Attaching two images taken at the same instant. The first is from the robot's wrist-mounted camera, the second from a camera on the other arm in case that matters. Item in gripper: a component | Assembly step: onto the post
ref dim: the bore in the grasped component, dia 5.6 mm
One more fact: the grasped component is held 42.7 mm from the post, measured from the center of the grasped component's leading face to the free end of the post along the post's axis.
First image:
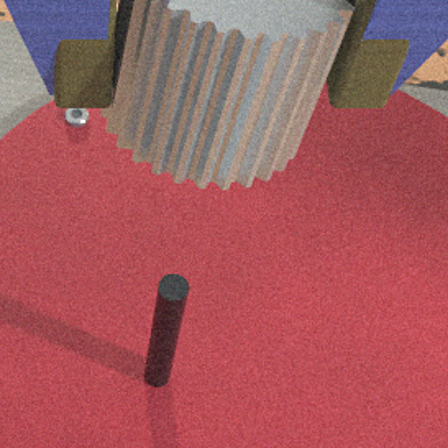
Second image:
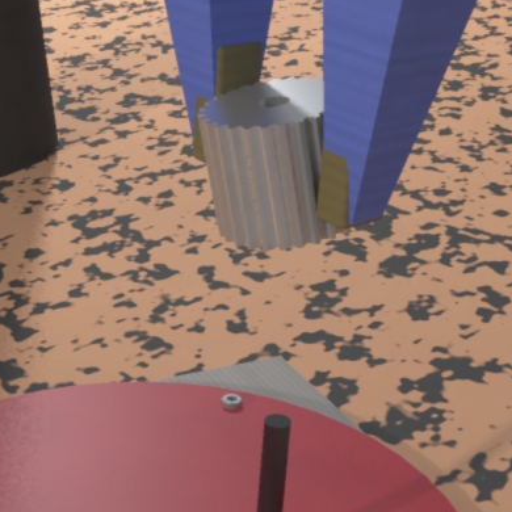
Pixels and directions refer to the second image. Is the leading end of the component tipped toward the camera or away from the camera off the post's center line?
Away

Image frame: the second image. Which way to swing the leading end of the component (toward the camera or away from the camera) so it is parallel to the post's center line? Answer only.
Toward

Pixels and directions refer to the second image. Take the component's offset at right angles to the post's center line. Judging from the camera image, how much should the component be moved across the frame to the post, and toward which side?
0.7 mm toward the right

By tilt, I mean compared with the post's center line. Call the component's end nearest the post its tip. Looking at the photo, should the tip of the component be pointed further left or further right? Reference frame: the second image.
It should be pointed further left.

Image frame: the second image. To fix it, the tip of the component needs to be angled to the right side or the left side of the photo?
It needs to be angled to the left side.

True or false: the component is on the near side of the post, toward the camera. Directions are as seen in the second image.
True
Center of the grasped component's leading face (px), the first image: (200, 116)
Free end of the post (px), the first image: (173, 287)
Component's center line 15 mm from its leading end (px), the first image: (229, 18)
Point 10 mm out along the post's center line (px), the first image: (179, 256)
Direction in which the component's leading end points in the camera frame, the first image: [-0.12, 0.56, 0.82]
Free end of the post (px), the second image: (277, 420)
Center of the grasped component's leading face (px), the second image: (291, 218)
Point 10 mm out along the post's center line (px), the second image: (281, 375)
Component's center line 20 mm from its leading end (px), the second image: (275, 112)
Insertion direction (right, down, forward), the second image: [-0.07, 0.91, 0.41]
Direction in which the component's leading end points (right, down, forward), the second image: [0.15, 0.89, 0.43]
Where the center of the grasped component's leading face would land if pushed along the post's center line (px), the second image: (273, 423)
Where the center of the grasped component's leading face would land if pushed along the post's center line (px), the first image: (170, 279)
